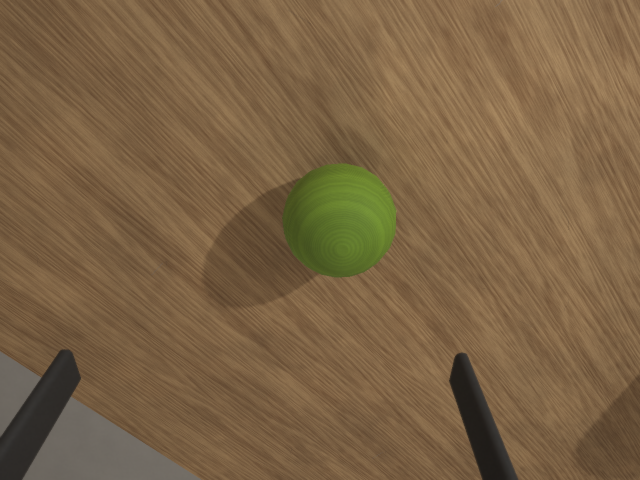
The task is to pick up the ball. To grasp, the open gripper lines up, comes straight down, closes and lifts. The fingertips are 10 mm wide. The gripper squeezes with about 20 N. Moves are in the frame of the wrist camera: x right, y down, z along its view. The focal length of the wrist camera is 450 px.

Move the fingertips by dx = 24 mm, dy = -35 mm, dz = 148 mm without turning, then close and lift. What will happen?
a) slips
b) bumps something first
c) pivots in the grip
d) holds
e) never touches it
d
